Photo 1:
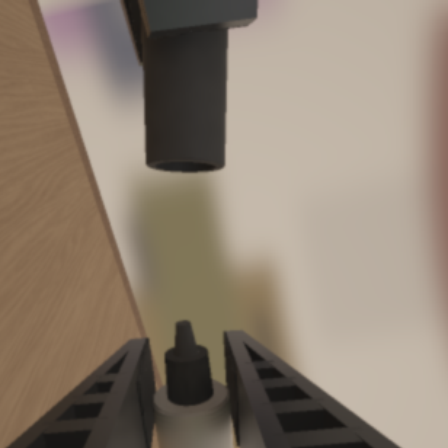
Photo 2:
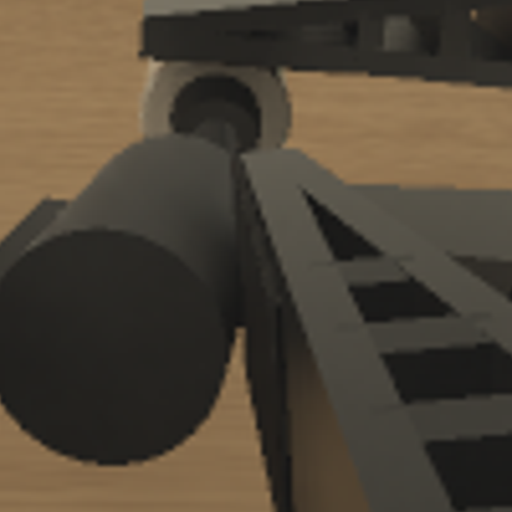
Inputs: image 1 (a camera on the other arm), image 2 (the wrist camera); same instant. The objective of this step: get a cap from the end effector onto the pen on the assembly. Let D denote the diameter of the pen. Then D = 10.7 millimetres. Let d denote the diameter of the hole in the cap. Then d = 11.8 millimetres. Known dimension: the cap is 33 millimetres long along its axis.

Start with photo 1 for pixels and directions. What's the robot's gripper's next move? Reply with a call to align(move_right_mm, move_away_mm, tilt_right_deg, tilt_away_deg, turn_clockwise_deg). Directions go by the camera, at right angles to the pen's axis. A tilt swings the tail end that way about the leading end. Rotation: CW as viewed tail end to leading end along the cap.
align(-3.4, -3.7, -5, -7, 0)
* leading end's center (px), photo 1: (185, 167)
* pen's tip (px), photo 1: (183, 322)
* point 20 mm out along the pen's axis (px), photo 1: (172, 223)
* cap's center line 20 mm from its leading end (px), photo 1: (185, 44)
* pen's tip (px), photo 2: (215, 160)
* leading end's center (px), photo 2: (175, 222)
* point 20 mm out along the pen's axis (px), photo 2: (216, 224)
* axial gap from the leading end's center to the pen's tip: 29.9 mm
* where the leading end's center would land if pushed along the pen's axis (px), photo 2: (182, 126)
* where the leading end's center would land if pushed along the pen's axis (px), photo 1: (198, 315)

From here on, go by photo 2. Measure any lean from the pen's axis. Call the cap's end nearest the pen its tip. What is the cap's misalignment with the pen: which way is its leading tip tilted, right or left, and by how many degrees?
Right, 6 degrees

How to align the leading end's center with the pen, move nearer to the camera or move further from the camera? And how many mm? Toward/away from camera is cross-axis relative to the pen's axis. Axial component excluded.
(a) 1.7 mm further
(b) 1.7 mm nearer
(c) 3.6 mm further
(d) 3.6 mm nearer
c

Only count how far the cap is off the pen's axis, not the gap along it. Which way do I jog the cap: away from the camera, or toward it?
away
